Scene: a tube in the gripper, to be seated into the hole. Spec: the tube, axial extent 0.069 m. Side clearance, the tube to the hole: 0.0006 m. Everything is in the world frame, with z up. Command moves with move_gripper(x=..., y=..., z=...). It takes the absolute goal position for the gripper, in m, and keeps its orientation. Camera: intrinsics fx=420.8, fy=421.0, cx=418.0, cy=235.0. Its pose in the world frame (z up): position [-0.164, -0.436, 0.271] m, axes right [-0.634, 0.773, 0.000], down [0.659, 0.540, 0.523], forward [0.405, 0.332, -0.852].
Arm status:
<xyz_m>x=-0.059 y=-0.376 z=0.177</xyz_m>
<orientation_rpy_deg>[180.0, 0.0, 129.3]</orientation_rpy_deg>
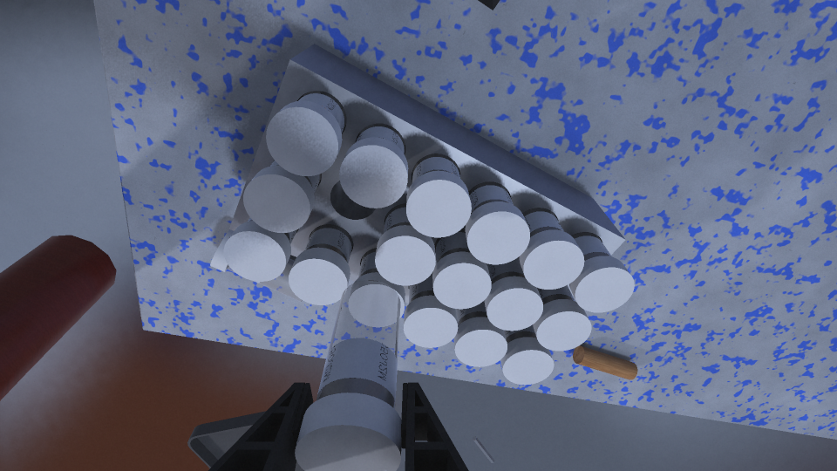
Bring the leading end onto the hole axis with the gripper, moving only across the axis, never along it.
move_gripper(x=-0.058, y=-0.396, z=0.177)
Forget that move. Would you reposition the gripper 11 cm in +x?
move_gripper(x=0.051, y=-0.376, z=0.177)
